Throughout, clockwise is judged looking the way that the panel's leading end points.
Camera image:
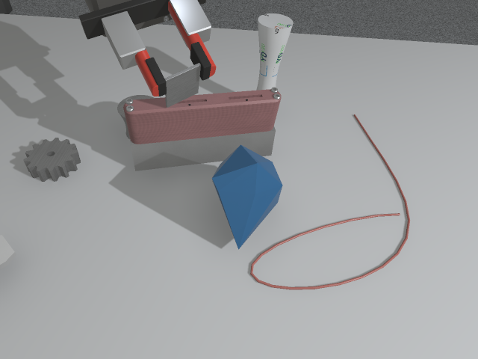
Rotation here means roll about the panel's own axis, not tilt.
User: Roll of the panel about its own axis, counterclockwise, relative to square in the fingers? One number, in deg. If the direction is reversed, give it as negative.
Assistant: 5
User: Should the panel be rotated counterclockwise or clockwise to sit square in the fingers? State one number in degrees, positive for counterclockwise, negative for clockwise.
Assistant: -5
